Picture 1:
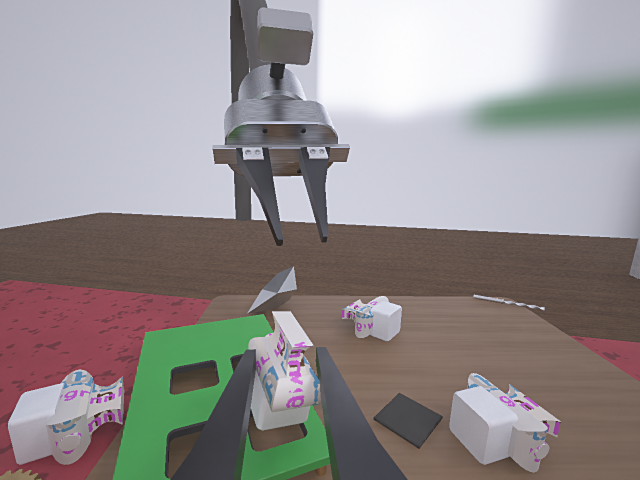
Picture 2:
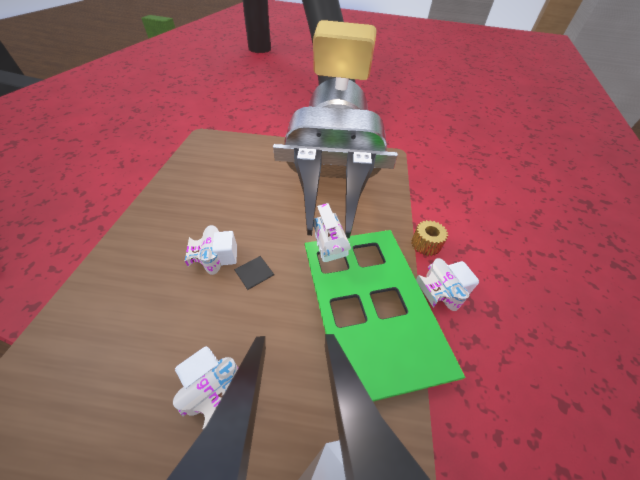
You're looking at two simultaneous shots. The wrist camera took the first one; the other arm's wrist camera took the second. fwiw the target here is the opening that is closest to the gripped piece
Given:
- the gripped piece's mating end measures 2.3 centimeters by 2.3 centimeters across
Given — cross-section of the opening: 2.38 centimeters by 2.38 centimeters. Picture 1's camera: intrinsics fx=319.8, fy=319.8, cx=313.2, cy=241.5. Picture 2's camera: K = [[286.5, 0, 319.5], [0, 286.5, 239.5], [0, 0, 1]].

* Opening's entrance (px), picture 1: (274, 423)
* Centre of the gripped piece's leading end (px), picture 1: (276, 407)
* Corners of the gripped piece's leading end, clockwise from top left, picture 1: (246, 393), (290, 387), (307, 421), (258, 431)
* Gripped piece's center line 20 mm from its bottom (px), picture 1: (283, 368)
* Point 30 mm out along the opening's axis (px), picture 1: (273, 366)
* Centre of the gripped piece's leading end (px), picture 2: (332, 249)
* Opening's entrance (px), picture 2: (332, 260)
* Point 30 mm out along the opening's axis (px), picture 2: (335, 238)
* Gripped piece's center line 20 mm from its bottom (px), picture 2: (330, 233)
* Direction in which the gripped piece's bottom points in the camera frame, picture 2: [0.14, 0.67, 0.73]
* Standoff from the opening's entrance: 11 mm
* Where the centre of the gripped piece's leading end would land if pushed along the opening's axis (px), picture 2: (332, 257)
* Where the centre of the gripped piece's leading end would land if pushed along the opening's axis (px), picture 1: (276, 427)
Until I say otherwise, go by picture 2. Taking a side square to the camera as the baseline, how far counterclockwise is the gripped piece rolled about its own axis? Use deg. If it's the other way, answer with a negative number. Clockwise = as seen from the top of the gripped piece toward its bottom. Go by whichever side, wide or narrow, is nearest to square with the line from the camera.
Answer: 8.9
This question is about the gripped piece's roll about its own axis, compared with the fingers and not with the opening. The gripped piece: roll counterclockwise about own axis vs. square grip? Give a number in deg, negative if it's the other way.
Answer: 18.6
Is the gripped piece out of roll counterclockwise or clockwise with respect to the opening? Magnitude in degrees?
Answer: 2.0 degrees counterclockwise
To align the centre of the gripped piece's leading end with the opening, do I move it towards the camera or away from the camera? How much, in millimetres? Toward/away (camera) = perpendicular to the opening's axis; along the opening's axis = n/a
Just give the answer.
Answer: 3 mm towards
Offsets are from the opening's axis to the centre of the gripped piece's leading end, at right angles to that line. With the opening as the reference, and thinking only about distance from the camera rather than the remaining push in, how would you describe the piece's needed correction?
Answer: Closer to the camera
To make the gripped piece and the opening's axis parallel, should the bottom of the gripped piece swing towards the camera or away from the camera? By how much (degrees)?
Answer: 1.3 degrees away
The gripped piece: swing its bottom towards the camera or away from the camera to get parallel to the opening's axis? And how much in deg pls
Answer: 1.3 degrees away
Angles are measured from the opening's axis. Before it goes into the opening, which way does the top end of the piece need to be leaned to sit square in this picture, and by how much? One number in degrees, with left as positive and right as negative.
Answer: -9.8°
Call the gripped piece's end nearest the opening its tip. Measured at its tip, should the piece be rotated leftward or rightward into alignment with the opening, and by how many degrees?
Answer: Leftward, 9.8°
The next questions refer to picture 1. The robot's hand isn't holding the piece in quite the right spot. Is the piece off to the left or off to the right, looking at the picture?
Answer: It's off to the right.
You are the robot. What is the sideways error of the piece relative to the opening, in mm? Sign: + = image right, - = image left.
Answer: +1 mm
